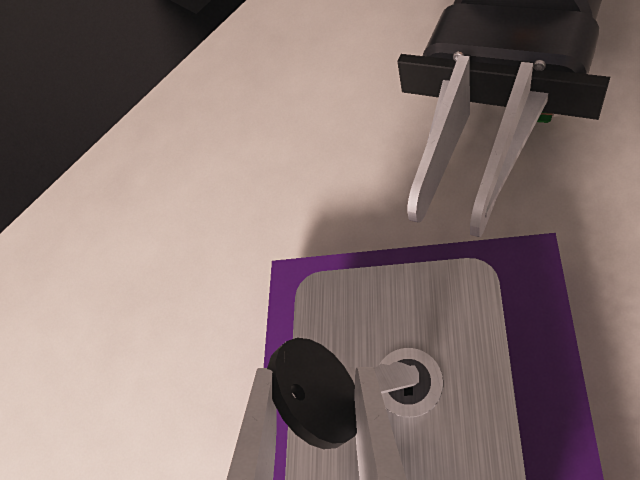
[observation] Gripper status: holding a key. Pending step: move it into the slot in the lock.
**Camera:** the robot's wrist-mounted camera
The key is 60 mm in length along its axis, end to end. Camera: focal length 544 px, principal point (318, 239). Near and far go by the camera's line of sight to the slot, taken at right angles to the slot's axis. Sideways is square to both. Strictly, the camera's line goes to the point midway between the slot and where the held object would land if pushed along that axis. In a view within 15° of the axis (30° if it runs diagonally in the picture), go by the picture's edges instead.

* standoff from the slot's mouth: 5 mm

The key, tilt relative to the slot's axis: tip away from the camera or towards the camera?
away
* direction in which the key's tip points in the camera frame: [0.62, 0.09, 0.78]
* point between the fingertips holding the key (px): (315, 391)

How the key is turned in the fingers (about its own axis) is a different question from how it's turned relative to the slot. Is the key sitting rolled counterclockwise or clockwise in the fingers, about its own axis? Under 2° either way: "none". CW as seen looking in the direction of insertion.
counterclockwise

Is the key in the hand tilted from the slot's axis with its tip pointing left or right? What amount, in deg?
right, 28.8°

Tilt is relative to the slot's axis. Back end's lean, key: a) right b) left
b

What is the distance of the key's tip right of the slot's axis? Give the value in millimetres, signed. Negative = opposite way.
3

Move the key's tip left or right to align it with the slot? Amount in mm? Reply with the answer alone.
left, 3 mm

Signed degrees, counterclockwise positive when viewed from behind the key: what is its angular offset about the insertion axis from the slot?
+24.2

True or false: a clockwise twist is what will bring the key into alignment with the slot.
True
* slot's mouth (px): (407, 381)
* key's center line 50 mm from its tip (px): (307, 392)
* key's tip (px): (414, 370)
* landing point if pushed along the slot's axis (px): (416, 374)
